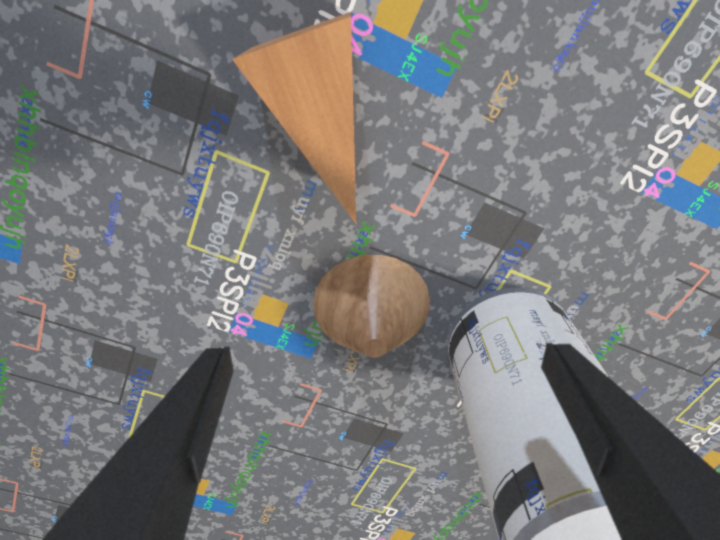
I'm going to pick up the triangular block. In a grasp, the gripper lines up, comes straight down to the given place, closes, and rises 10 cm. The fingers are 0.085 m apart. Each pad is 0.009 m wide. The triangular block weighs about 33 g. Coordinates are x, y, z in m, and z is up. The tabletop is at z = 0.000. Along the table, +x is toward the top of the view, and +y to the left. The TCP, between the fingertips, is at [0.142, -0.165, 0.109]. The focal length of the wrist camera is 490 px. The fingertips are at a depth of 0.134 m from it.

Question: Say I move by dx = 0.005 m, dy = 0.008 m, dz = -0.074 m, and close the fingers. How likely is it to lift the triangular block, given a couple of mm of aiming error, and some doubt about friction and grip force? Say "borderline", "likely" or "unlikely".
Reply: borderline

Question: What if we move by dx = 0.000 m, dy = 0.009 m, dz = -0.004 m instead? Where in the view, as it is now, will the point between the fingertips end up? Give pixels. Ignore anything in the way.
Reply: [355, 347]
